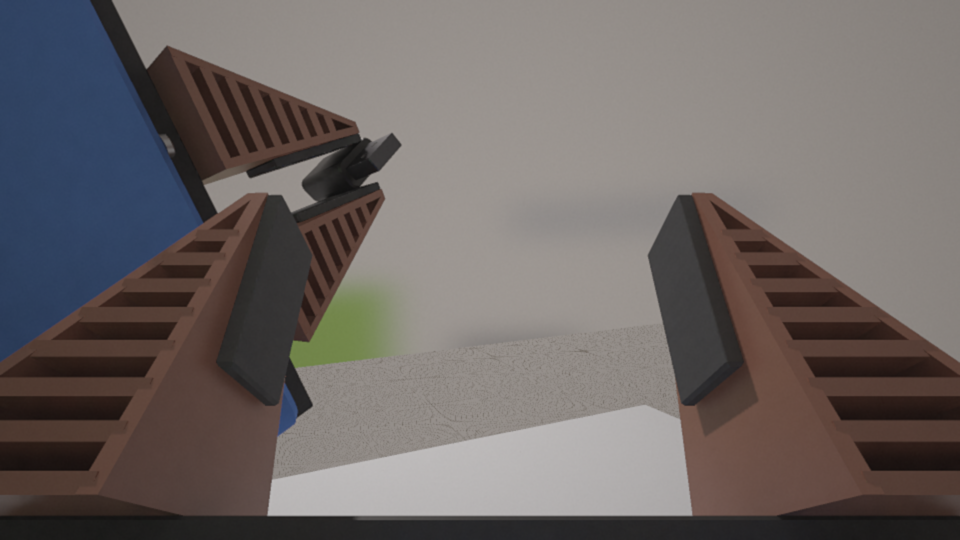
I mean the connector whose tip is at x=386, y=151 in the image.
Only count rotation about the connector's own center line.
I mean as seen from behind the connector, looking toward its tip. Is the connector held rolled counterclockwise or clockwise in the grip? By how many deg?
22° clockwise
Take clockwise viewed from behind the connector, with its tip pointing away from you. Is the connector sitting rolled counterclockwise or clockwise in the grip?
Clockwise
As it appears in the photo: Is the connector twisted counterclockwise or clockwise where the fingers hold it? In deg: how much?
22° counterclockwise
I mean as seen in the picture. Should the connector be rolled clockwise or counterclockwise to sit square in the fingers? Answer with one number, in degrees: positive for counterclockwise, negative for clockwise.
-22
